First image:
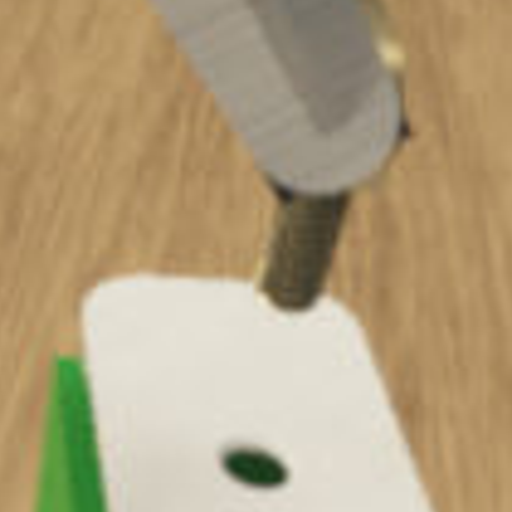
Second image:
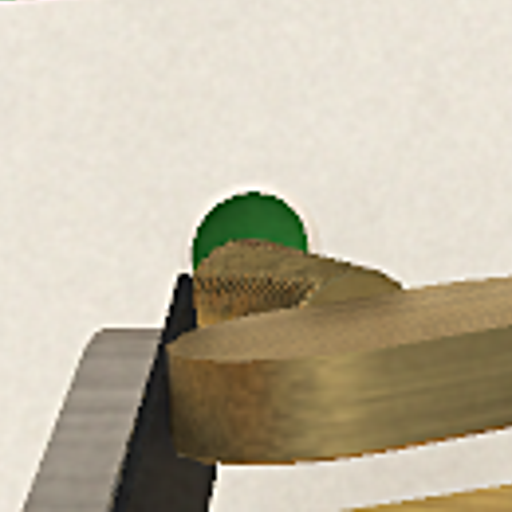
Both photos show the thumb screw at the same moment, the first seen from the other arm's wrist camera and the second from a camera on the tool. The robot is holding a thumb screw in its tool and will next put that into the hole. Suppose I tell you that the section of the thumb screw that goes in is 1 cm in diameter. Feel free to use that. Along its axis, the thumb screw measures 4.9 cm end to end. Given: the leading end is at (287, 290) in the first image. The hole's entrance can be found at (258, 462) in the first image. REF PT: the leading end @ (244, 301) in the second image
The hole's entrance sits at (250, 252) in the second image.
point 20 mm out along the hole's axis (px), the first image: (284, 356)
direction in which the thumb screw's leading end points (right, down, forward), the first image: [-0.11, 0.64, 0.76]
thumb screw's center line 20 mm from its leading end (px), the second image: (321, 330)
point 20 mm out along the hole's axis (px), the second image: (263, 272)
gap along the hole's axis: 30 mm
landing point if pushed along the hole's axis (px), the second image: (227, 266)
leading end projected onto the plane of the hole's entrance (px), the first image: (249, 453)
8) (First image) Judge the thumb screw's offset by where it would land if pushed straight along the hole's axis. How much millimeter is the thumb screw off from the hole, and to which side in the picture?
2 mm to the left
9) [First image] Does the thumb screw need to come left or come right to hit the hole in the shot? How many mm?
Right, 2 mm
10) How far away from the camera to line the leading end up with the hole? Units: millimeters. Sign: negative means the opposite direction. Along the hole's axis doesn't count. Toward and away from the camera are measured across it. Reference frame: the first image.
-2
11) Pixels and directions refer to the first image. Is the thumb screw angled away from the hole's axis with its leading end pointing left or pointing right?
left
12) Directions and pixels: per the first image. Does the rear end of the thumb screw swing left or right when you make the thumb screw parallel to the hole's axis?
left
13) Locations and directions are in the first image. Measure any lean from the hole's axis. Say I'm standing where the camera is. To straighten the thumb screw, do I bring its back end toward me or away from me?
Away
